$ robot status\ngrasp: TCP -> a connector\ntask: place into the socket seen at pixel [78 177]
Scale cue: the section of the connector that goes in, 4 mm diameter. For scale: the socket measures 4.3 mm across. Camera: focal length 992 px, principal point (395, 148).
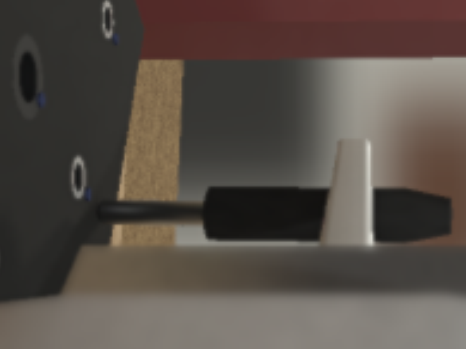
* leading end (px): (100, 212)
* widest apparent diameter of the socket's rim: 29 px
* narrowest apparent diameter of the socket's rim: 9 px
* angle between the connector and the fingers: 84.3°
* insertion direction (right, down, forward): [-1.00, 0.01, -0.01]
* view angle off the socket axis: 73.1°
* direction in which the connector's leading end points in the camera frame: [-0.99, 0.00, 0.11]
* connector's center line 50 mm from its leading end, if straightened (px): (415, 209)
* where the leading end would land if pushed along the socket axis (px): (98, 212)
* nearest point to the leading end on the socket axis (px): (80, 177)

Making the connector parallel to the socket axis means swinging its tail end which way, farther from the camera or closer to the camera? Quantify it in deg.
farther, 7.4°

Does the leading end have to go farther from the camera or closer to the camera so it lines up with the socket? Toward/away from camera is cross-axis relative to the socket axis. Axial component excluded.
closer

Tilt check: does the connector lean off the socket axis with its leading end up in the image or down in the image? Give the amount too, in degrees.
up, 1.1°
